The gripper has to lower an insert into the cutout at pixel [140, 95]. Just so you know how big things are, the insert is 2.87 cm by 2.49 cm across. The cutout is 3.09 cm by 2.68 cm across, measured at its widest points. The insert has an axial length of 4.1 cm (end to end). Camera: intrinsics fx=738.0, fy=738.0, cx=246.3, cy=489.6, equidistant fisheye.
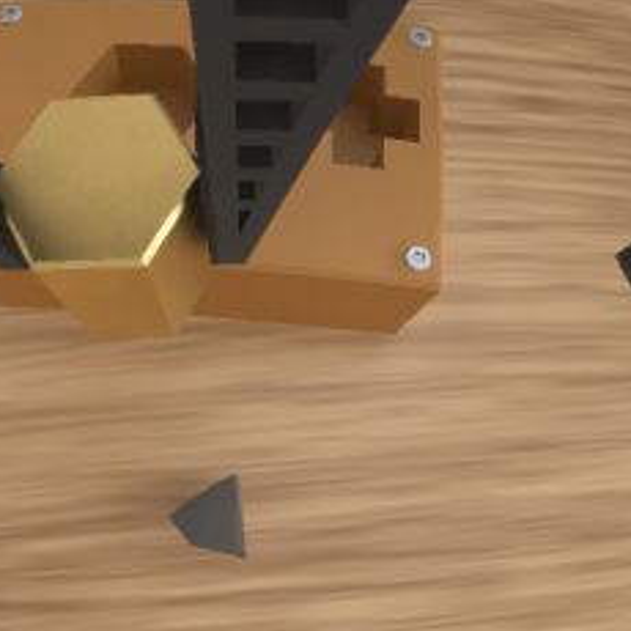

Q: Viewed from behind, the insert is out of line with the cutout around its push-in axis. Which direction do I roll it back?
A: Clockwise
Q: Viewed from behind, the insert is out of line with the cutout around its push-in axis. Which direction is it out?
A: Counterclockwise
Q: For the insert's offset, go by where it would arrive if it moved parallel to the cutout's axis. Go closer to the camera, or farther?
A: Farther.
